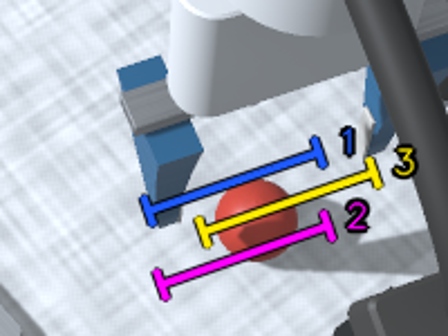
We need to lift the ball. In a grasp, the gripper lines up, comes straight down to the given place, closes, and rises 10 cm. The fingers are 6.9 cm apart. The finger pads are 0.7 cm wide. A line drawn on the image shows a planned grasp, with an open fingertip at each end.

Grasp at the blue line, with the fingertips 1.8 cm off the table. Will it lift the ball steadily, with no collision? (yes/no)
no
